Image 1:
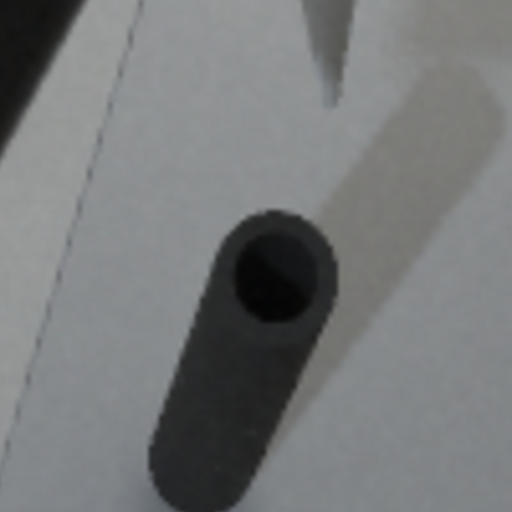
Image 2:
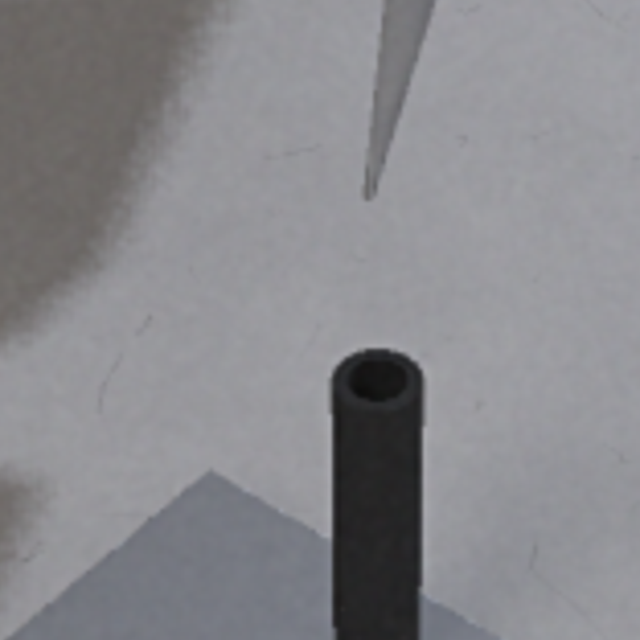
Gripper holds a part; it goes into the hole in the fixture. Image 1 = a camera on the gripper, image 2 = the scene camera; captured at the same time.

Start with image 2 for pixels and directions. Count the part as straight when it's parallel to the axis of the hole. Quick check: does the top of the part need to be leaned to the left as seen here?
Yes.
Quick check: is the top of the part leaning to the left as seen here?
No.
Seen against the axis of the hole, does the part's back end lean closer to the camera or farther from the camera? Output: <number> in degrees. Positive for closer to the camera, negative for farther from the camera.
4
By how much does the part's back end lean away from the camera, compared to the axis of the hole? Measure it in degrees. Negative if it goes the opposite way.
-4
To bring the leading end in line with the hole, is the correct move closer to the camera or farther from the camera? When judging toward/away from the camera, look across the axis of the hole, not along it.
Farther
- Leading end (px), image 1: (329, 101)
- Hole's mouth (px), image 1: (275, 277)
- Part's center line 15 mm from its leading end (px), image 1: (328, 23)
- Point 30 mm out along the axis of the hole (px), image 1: (329, 145)
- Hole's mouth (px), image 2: (377, 380)
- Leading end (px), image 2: (368, 197)
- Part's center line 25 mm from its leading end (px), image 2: (402, 35)
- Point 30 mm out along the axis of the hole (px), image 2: (377, 190)
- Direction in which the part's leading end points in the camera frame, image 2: [-0.16, 0.72, 0.67]
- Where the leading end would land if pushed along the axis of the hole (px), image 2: (368, 395)
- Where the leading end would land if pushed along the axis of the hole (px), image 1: (274, 242)
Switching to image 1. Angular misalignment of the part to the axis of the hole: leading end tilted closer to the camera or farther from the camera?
Farther
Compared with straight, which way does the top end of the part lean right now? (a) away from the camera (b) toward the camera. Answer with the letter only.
b
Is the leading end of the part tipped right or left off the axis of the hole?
Right
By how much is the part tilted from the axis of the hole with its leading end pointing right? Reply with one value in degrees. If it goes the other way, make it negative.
9
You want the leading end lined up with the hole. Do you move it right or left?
Right
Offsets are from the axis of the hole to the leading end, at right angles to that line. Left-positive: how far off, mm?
1.3 mm
